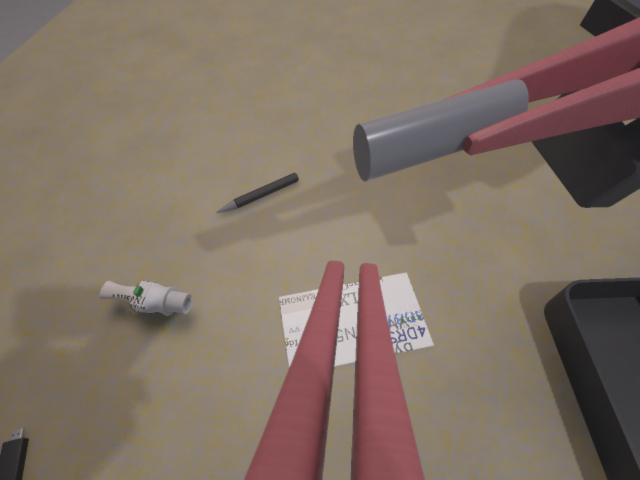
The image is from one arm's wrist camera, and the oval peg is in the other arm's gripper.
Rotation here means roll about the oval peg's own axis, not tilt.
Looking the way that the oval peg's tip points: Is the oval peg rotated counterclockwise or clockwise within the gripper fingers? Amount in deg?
Clockwise, 15.4 degrees
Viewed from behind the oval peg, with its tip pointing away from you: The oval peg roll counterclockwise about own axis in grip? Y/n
No
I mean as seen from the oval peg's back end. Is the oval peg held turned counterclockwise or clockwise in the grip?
Clockwise
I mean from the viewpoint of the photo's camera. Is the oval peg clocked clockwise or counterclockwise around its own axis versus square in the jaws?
Counterclockwise
